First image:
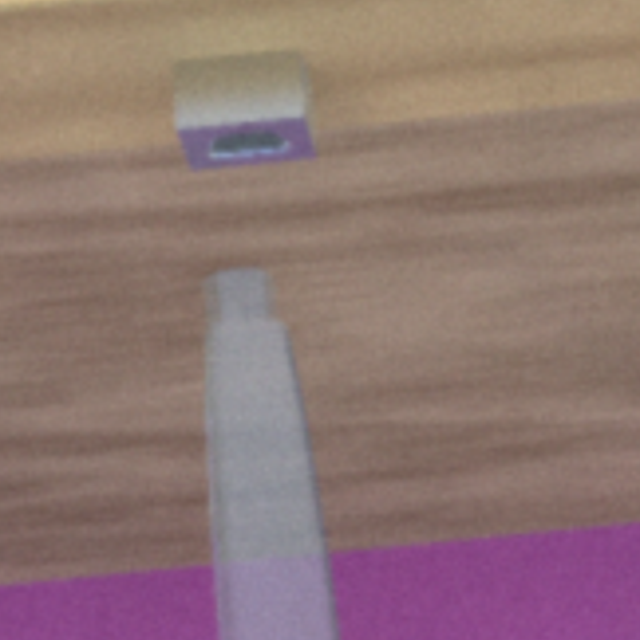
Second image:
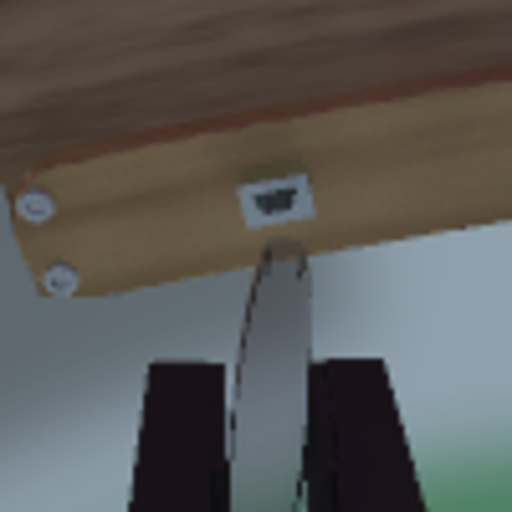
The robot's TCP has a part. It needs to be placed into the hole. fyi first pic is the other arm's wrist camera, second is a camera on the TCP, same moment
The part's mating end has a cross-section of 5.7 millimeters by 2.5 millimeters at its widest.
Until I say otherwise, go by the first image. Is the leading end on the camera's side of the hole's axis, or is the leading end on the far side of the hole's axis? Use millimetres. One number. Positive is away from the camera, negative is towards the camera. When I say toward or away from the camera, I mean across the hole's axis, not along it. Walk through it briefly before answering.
The first image: leading end at (239, 275), hole at (247, 143)
The second image: leading end at (285, 246), hole at (276, 201)
Let g be the gap along the axis, d the offset away from the first image's camera, and s the offset to the right in the first image
s ≈ -1.2 mm
In the first image it looks 10.3 mm out along the axis: 0.88 g + 0.48 d = 10.3
In the second image it looks 6.4 mm out along the axis: 0.46 g - 0.88 d + 0.07 s = 6.4
Solving: g = 12.2 mm, d = -1.0 mm
So: -1.0
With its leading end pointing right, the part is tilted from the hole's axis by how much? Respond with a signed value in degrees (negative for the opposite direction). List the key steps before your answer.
Leading end at (239, 275)
20 mm back along its center line: (265, 510)
If it were straight, that would be at (253, 506)
The difference has a component of 11.6 px right
At about 12.94 px/mm, that's 11.6 / 12.94 = 0.9 mm
Its tail end leans asin(0.9 / 20) = 3° that way, so its leading end points left
So: -3
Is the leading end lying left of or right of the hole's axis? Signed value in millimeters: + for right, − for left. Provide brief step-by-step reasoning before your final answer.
Leading end at (239, 275), hole at (247, 143)
Gap along the axis ≈ 12.2 mm
Pushed straight in, it lands at (231, 138)
Its miss has a component of 15.5 px left
Scale that way ≈ 12.49 px/mm
Offset = 15.5 / 12.49 = 1.2 mm
So: -1.2
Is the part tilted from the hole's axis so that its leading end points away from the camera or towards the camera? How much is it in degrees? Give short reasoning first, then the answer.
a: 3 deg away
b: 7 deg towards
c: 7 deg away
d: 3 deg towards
Leading end at (239, 275)
20 mm back along its center line: (265, 510)
If it were straight, that would be at (253, 506)
The difference has a component of 4.8 px away from the camera
At about 4.92 px/mm, that's 4.8 / 4.92 = 1.0 mm
Its tail end leans asin(1.0 / 20) = 3° that way, so its leading end points towards the camera
So: d
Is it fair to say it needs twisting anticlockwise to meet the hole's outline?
Yes
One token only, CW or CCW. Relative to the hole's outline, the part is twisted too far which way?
CW
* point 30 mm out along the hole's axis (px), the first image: (268, 484)
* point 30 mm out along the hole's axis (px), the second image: (276, 308)
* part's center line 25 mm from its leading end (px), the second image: (277, 337)
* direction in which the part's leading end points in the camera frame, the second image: [-0.06, -0.59, 0.81]
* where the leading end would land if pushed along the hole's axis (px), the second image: (285, 206)
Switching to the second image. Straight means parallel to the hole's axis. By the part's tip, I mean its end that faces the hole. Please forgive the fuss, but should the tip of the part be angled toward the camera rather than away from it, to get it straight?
Yes
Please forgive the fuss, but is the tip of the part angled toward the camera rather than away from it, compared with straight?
No
